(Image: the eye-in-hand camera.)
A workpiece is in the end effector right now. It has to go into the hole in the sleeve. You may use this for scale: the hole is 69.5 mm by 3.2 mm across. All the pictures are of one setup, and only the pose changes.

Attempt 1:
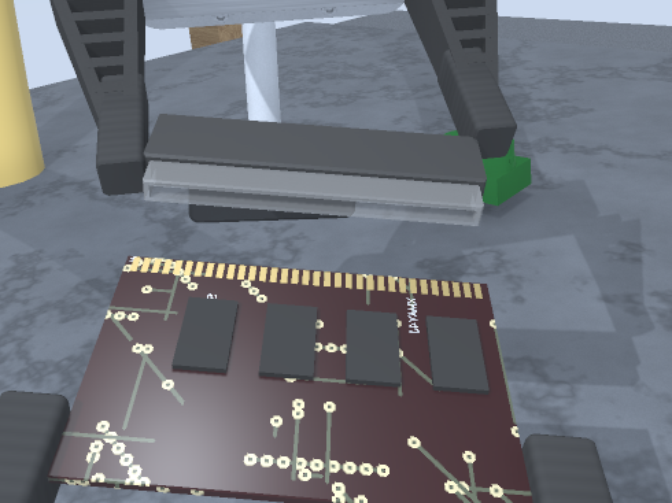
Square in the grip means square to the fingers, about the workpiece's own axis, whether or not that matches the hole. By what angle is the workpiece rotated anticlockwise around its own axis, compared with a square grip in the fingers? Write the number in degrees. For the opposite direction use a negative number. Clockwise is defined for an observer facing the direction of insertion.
0.0
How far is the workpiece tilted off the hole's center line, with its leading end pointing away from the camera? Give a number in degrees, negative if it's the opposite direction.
0.0
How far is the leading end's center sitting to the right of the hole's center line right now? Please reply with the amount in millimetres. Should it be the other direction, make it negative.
0.0
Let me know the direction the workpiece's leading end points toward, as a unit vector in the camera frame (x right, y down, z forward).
[0.05, -0.52, 0.85]

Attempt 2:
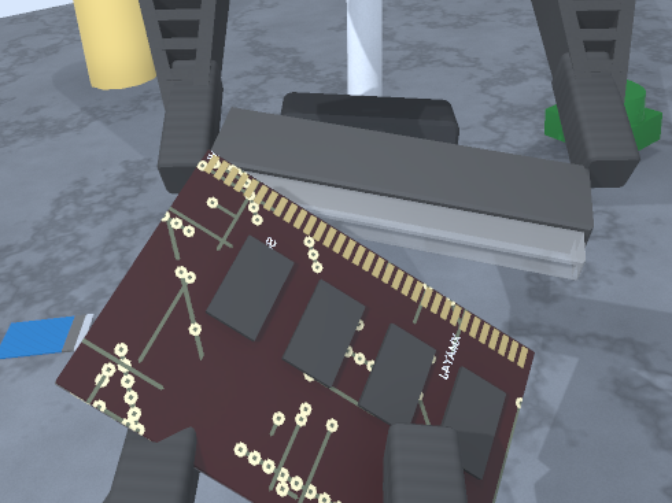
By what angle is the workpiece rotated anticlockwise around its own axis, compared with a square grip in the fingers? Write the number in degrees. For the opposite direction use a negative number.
-19.3
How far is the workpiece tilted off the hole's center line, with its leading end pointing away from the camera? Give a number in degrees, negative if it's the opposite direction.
-11.2
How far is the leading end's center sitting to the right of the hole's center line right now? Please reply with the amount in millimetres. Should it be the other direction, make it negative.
-1.7
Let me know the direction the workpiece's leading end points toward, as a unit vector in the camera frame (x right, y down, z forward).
[0.42, -0.71, 0.57]

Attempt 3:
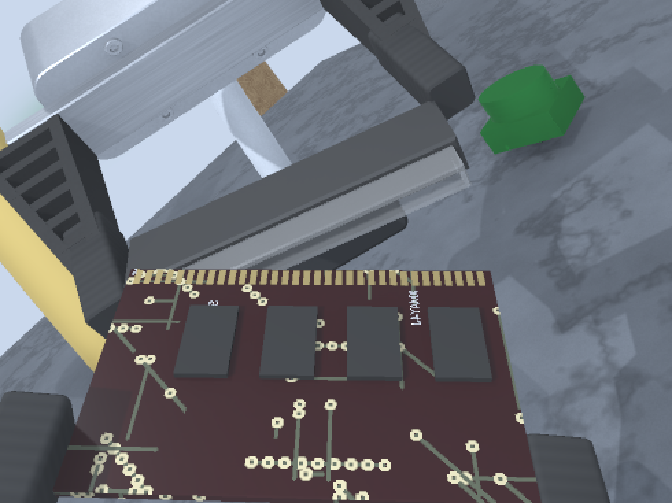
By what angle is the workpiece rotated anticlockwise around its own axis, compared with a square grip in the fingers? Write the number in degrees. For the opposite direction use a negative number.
+5.8
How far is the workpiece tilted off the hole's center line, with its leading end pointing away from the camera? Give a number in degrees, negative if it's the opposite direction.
-3.0
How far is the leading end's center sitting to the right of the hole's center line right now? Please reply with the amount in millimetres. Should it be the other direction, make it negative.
+0.6
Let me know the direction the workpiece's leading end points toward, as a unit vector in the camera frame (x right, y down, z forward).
[0.05, -0.52, 0.85]

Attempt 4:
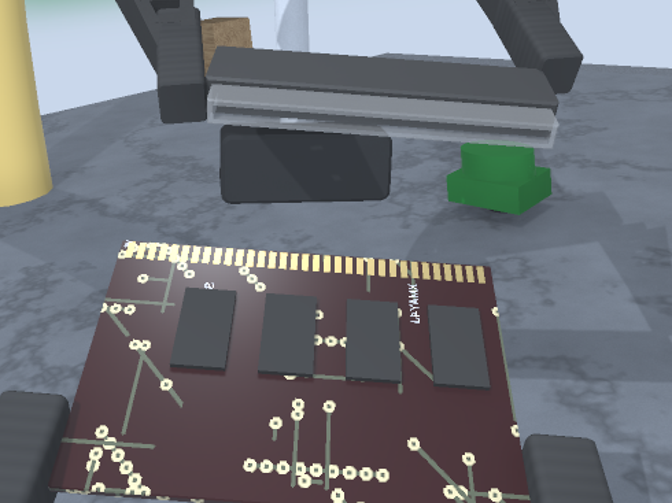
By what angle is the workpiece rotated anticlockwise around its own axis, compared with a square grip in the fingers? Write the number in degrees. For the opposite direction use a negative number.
-0.1
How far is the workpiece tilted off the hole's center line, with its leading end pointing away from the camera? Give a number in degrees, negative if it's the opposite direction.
-12.2
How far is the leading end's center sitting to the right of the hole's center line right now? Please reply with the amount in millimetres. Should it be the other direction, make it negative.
-14.4
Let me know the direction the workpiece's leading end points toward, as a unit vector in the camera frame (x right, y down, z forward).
[0.05, -0.64, 0.77]

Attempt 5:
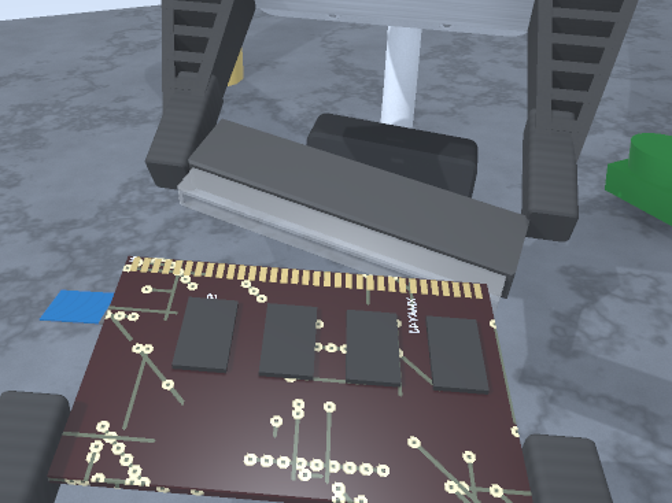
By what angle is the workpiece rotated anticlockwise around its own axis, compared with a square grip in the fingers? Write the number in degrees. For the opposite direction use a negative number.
0.0
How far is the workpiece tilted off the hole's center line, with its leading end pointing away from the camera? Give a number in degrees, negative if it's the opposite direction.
+13.3
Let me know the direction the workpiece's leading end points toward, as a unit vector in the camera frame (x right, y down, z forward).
[0.05, -0.52, 0.85]

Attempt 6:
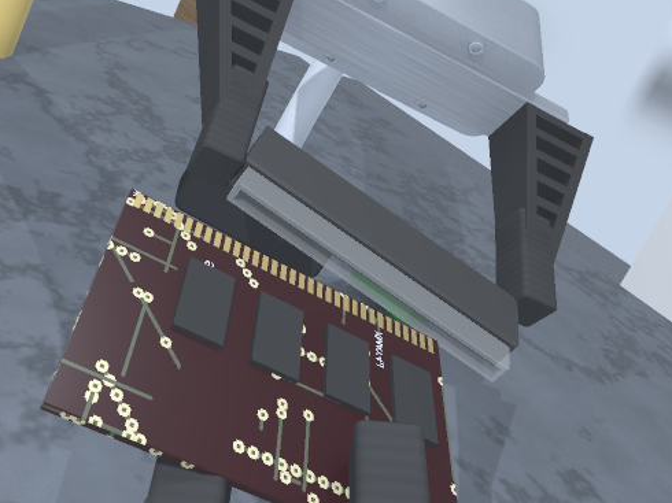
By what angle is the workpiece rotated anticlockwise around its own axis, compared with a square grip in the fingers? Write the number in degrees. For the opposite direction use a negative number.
-29.3
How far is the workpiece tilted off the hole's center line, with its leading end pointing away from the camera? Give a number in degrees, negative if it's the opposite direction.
-4.4
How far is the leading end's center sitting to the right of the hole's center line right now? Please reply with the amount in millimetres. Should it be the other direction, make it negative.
-15.4
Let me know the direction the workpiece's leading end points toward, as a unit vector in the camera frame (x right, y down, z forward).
[0.05, -0.52, 0.85]

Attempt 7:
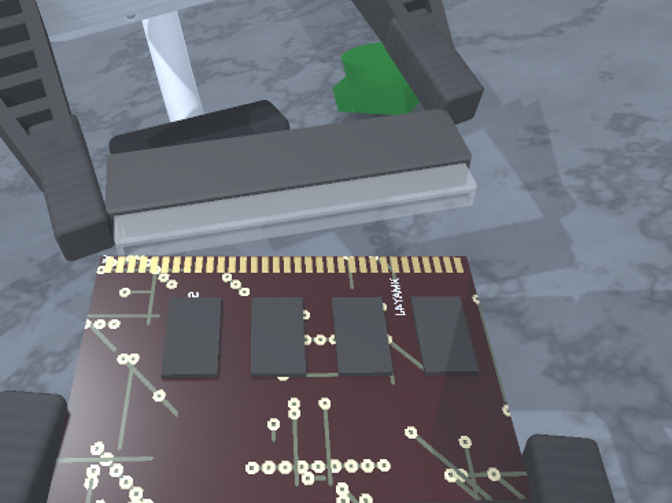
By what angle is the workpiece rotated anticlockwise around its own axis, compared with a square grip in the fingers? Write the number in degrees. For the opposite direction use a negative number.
-0.9
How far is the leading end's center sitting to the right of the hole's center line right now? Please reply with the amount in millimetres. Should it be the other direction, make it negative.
-4.6
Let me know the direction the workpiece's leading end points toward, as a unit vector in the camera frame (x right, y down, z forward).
[-0.05, -0.62, 0.78]
